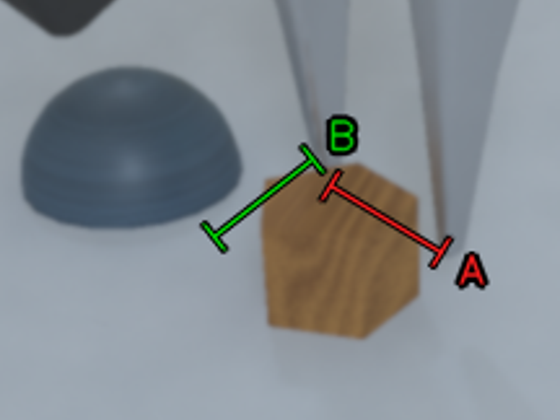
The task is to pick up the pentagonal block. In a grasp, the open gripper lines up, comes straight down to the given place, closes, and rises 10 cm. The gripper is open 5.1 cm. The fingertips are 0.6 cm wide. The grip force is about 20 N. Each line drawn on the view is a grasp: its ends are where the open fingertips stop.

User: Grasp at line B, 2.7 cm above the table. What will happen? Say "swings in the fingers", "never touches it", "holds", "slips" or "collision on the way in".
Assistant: slips
